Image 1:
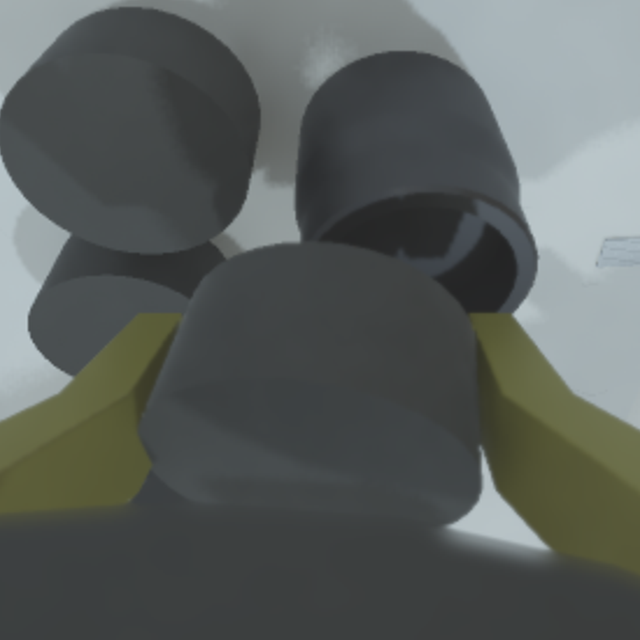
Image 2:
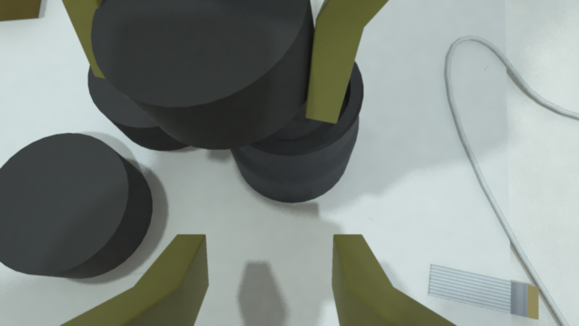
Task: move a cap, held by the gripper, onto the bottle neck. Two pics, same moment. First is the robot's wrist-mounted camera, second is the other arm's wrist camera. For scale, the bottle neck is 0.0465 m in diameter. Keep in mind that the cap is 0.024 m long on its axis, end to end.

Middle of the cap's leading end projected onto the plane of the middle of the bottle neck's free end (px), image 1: [331, 298]
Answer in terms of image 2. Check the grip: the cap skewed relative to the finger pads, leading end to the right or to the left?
Right
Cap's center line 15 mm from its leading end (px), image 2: [210, 32]
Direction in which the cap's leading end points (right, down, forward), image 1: [0.11, -0.65, 0.75]
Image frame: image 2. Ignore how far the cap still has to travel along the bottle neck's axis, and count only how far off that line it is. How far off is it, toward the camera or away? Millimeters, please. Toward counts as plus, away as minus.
-3.1 mm
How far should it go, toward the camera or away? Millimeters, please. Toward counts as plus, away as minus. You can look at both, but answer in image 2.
+3.1 mm
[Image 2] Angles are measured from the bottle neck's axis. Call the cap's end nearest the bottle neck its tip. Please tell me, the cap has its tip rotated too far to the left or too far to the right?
Too far to the right.
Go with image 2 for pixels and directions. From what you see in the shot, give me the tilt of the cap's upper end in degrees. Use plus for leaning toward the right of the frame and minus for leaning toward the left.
-8°
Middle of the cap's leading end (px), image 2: [228, 66]
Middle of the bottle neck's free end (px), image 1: [418, 283]
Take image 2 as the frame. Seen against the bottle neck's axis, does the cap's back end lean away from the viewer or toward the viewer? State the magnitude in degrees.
Away, 1 degree
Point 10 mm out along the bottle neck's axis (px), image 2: [289, 67]
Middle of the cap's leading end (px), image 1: [330, 342]
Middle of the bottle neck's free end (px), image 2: [290, 85]
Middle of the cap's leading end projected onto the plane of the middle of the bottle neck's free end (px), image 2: [234, 85]
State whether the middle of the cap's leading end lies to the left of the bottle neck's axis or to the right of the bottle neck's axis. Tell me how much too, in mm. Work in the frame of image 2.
Left, 17.2 mm
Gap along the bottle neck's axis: 10.6 mm
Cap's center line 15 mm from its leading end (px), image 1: [317, 417]
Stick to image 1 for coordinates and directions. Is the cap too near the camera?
No
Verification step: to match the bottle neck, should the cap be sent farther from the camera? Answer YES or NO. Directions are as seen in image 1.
NO
